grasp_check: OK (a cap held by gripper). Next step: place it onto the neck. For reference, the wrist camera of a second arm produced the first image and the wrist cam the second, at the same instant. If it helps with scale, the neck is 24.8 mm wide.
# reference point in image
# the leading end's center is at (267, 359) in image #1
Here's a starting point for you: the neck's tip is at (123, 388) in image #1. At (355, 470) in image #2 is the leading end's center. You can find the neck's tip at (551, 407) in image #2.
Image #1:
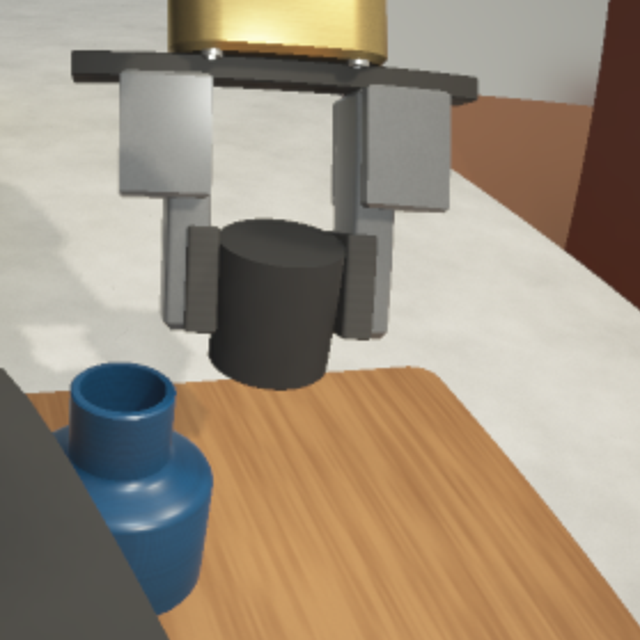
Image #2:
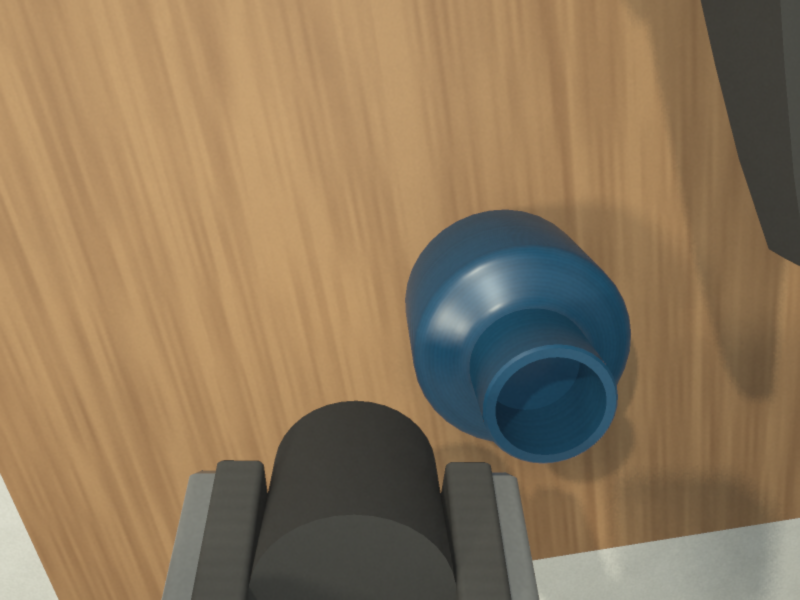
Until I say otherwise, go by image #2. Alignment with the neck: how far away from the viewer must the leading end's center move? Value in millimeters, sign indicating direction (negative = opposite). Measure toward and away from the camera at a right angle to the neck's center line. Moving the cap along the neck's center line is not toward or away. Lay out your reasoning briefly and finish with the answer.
Image #2: leading end at (355, 470), neck at (551, 407)
Image #1: leading end at (267, 359), neck at (123, 388)
Let g be the gap along the axis, d the offset away from image #2's camera, and s the offset to the right in image #2
s ≈ -37.3 mm
In image #2 it looks -4.4 mm out along the axis: 0.55 g + 0.81 d + 0.22 s = -4.4
In image #1 it looks 8.7 mm out along the axis: 0.85 g + 0.51 d - 0.14 s = 8.7
Solving: g = 2.1 mm, d = 3.2 mm
Final answer: -3.2
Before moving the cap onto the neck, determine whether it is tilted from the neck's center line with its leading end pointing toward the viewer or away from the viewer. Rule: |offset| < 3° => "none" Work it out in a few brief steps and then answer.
If it were straight, the cap would be seen about 35° from end-on
It's seen about 35° from end-on
Its rear end leans 35 - 35 = 0°
Final answer: none
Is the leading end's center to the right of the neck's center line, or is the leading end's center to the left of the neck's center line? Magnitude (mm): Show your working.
Leading end at (355, 470), neck at (551, 407)
Gap along the axis ≈ 2.1 mm
Pushed straight on, it lands at (355, 463)
Its miss has a component of 203.1 px to the left
Scale that way ≈ 5.45 px/mm
Offset = 203.1 / 5.45 = 37.3 mm
Final answer: 37.3 mm left
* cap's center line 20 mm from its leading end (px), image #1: (277, 284)
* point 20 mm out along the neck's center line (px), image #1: (126, 310)
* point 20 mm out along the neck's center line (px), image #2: (583, 472)
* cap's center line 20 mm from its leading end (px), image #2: (353, 546)
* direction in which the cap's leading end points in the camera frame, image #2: [-0.04, -0.38, 0.92]
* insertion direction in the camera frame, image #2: [-0.04, -0.38, 0.93]
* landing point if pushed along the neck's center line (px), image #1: (266, 366)
